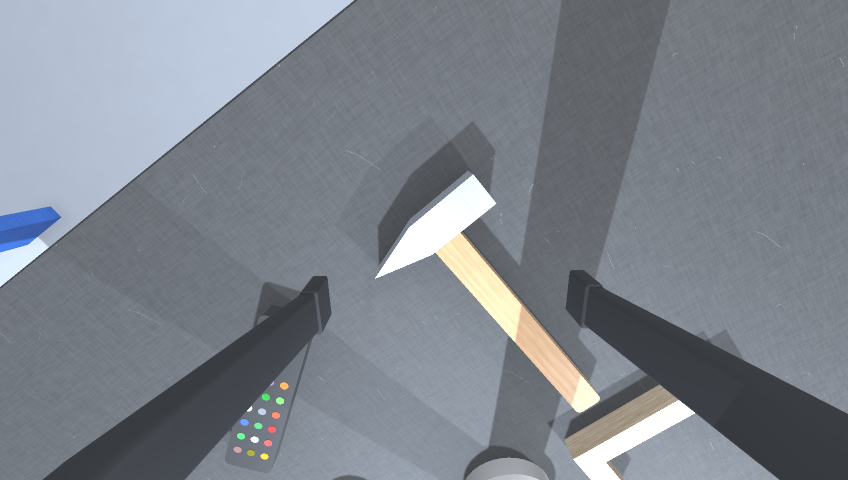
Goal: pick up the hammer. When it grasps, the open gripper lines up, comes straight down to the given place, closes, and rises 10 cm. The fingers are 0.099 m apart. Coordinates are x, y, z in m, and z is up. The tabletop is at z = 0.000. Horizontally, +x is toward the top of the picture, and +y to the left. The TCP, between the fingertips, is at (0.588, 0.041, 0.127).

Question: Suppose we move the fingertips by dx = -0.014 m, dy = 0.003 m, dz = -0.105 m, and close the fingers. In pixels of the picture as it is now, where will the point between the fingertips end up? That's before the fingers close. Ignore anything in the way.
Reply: (433, 247)

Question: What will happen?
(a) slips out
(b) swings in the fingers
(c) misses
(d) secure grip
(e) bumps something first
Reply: d

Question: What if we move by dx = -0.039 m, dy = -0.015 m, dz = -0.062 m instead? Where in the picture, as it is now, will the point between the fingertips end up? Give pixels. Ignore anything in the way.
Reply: (464, 306)

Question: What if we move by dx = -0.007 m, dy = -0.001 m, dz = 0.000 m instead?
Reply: (451, 307)

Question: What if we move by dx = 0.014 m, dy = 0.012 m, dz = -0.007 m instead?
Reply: (420, 255)

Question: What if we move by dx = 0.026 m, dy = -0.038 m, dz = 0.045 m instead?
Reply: (604, 277)

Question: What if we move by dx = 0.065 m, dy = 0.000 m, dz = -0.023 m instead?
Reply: (447, 129)

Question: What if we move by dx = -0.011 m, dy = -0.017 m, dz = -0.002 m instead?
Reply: (487, 313)

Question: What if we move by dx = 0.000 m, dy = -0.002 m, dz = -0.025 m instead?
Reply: (448, 270)

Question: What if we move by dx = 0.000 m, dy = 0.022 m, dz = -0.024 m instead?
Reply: (400, 271)
